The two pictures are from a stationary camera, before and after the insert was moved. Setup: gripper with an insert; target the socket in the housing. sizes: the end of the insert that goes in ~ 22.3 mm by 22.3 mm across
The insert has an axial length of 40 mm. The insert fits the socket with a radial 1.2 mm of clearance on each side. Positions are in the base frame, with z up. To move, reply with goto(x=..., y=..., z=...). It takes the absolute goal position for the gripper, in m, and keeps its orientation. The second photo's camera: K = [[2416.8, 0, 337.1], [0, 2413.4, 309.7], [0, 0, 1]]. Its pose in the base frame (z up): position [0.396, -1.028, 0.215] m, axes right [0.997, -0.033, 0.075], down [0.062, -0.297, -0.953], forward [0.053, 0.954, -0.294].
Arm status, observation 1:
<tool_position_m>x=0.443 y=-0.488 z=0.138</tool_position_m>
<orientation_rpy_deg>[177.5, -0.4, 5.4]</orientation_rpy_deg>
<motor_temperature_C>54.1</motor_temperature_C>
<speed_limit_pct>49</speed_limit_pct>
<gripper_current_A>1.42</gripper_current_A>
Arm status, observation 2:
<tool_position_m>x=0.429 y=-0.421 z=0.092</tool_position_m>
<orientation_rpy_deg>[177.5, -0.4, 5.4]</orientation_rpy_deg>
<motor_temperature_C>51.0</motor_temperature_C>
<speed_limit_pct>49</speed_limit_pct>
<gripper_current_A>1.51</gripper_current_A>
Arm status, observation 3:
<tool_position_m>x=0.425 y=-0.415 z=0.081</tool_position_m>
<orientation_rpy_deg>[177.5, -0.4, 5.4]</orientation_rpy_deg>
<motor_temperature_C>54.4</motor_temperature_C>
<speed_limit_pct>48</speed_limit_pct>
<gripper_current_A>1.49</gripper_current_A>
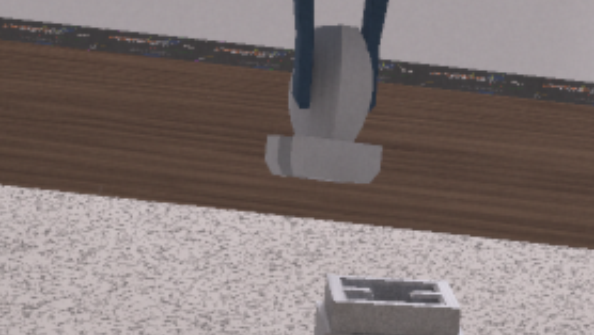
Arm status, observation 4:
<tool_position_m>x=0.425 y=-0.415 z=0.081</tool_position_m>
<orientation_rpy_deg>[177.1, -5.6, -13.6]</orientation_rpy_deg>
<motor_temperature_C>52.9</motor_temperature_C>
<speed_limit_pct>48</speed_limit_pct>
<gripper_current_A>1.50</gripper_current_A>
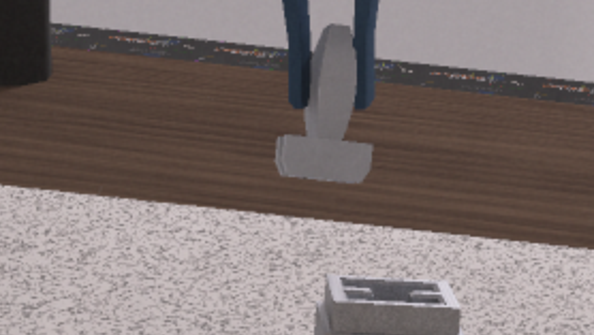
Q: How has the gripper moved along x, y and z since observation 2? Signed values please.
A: x=-0.004 y=0.006 z=-0.011
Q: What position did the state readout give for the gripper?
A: x=0.425 y=-0.415 z=0.081
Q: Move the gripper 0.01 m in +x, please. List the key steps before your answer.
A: Now at x=0.425 y=-0.415 z=0.081
Move by x=0.010 y=0.000 z=0.000
x: 0.425 + 0.010 = 0.435
y: -0.415 + 0.000 = -0.415
z: 0.081 + 0.000 = 0.081
Answer: goto(x=0.435, y=-0.415, z=0.081)
